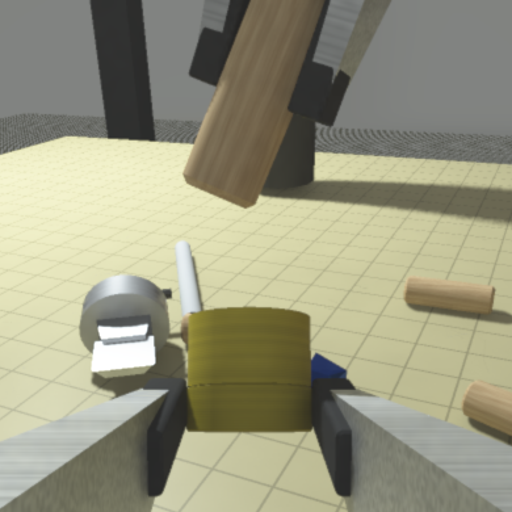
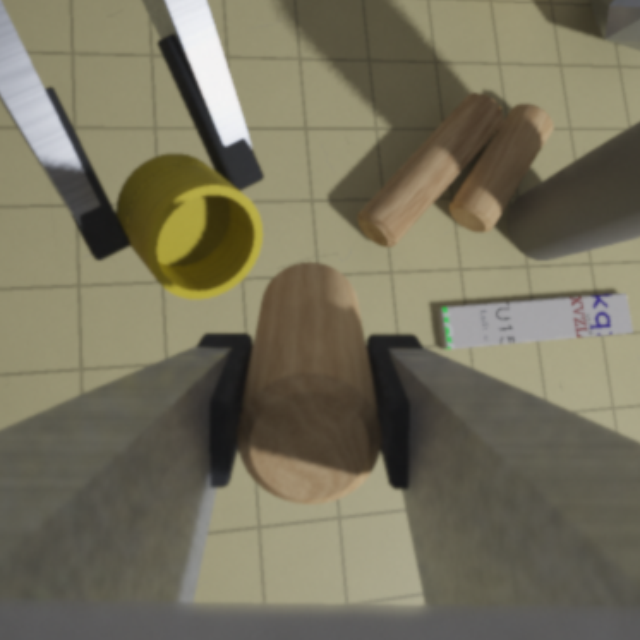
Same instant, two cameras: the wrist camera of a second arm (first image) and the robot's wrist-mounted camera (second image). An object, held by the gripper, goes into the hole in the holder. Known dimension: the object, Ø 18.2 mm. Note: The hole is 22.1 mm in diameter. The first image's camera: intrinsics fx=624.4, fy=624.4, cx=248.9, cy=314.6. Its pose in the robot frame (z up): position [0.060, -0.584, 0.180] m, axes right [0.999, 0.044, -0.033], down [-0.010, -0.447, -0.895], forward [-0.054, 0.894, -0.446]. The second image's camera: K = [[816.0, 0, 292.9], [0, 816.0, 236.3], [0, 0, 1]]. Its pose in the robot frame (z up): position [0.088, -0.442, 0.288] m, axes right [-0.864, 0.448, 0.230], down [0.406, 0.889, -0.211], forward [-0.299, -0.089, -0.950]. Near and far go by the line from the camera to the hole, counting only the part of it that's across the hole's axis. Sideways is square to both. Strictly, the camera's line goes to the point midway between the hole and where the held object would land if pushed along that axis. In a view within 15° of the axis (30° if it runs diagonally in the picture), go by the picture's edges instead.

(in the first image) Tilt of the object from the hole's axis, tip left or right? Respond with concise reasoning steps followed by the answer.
Tip at (216, 196)
30 mm back along its center line: (267, 71)
If it were straight, that would be at (217, 78)
The difference has a component of 48.9 px right
At about 4.3 px/mm, that's 48.9 / 4.3 = 11.4 mm
Its rear end leans asin(11.4 / 30) = 22° that way, so its tip points left
=> left
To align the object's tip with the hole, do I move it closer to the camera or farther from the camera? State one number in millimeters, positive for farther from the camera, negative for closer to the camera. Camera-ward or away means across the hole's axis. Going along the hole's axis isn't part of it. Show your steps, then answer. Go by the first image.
The first image: tip at (216, 196), hole at (249, 318)
The second image: tip at (309, 306), hole at (207, 243)
Let g be the gap along the axis, d the offset away from the first image's camera, and s the offset to the right in the first image
s ≈ -7.5 mm
In the first image it looks 28.3 mm out along the axis: 0.98 g - 0.18 d - 0.01 s = 28.3
In the second image it looks 21.8 mm out along the axis: 0.52 g + 0.81 d - 0.26 s = 21.8
Solving: g = 29.8 mm, d = 5.4 mm
=> -5.4
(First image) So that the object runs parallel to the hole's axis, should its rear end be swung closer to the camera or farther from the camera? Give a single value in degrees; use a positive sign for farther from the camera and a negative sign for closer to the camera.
20
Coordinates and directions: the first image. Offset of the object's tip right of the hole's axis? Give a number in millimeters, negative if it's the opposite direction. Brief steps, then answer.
Tip at (216, 196), hole at (249, 318)
Gap along the axis ≈ 29.6 mm
Pushed straight in, it lands at (215, 322)
Its miss has a component of 34.4 px left
Scale that way ≈ 4.57 px/mm
Offset = 34.4 / 4.57 = 7.5 mm
=> -7.5
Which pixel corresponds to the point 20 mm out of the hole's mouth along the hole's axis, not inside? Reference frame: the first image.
(249, 229)
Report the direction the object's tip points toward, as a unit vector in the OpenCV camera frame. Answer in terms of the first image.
[-0.39, 0.91, 0.15]
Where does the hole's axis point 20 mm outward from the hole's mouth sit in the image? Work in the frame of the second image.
(245, 282)
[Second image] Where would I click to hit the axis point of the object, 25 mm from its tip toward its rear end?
(309, 356)
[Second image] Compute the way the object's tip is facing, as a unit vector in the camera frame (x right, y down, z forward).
[0.02, -0.24, 0.97]
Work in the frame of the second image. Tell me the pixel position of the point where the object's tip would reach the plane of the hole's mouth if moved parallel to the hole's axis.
(245, 246)
